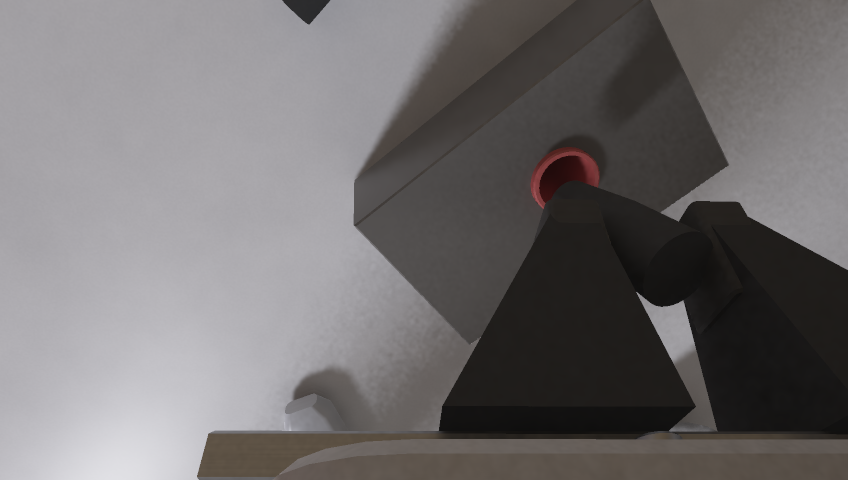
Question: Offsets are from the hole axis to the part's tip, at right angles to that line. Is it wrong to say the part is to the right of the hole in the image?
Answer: Yes
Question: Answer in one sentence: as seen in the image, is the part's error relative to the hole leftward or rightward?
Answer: Its error is leftward.
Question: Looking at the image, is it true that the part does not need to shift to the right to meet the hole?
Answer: No
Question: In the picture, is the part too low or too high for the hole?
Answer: It's too low in the picture.
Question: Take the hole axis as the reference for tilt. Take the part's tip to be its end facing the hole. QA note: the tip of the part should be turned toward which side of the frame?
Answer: Right
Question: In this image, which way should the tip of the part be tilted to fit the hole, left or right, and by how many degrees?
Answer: Right, 12 degrees
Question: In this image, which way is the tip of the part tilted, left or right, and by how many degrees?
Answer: Left, 12 degrees
